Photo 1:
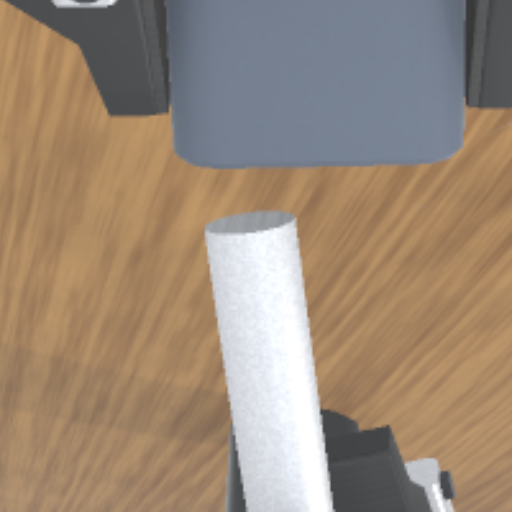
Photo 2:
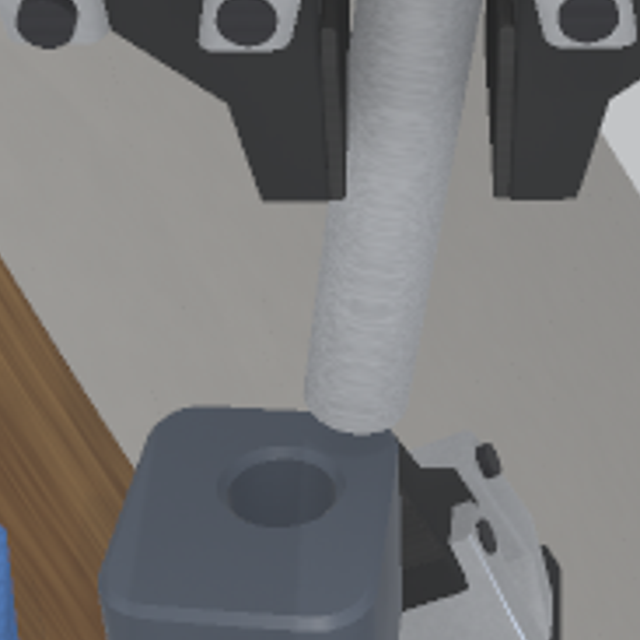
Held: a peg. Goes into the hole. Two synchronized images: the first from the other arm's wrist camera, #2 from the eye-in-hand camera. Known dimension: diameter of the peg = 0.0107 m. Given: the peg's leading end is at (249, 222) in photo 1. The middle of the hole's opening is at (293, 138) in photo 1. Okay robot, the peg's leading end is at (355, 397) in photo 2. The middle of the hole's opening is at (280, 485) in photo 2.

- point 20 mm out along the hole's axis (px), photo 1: (297, 287)
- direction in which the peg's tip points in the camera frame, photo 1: [-0.12, -0.99, -0.05]
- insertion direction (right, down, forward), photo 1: [-0.02, -0.98, -0.20]
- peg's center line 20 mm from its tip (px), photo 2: (380, 241)
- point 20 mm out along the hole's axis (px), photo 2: (269, 322)
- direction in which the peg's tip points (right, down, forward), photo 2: [-0.15, 0.85, 0.50]
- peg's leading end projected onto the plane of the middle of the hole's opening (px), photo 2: (358, 457)
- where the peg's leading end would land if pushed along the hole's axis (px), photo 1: (246, 159)
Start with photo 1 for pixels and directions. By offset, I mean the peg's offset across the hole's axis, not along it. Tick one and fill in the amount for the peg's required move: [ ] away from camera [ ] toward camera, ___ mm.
Away from camera, 7.1 mm
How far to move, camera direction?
7.1 mm away from the camera.
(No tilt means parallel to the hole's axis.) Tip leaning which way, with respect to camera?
Away from the camera.
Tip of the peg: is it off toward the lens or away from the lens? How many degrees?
Away from the lens, 9°
